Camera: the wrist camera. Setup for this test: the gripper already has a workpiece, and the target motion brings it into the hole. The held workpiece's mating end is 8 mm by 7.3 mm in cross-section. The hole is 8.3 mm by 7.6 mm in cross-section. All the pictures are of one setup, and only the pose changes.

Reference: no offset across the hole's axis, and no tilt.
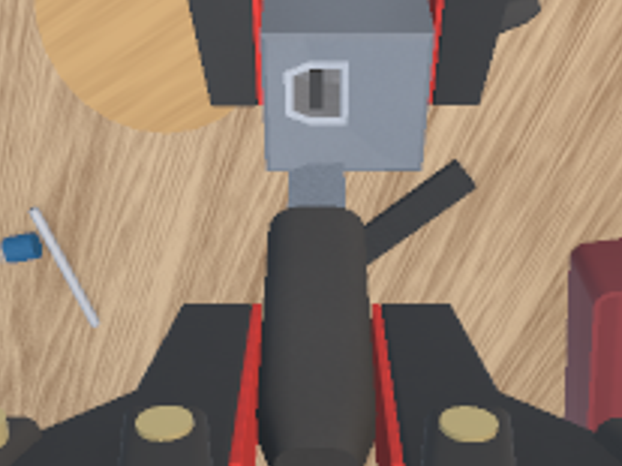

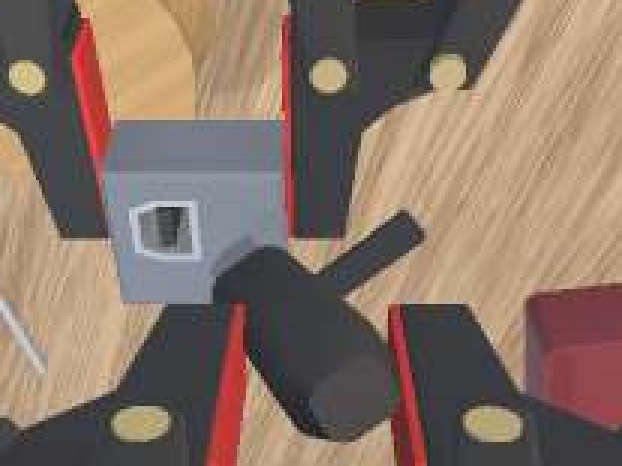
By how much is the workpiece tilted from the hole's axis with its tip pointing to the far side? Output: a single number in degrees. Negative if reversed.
26
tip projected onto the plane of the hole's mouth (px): [244, 237]
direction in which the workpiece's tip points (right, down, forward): [-0.26, -0.33, 0.91]

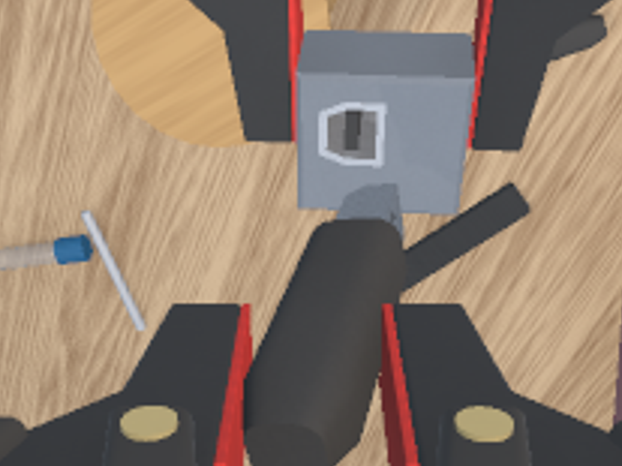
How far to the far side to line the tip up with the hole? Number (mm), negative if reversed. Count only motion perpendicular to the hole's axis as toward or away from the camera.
0.1
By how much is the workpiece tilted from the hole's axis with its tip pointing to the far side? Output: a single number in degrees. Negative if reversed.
6
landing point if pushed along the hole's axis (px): [379, 135]
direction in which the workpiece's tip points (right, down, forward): [0.24, -0.59, 0.77]

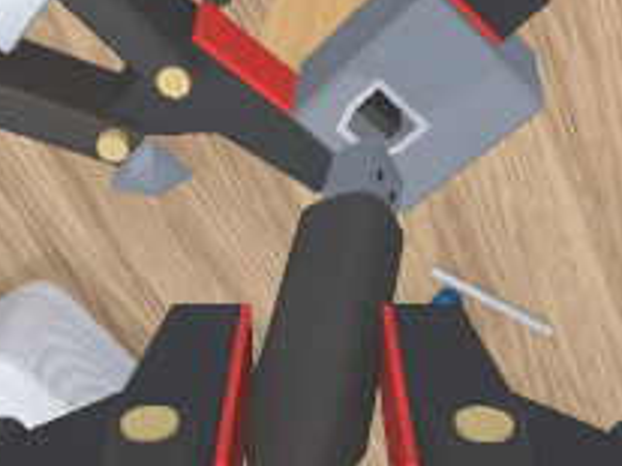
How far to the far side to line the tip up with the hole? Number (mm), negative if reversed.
1.2
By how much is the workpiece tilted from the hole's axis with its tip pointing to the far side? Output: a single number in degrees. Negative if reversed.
-5
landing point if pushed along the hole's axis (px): [369, 116]
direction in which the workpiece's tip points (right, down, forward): [0.20, -0.77, 0.61]
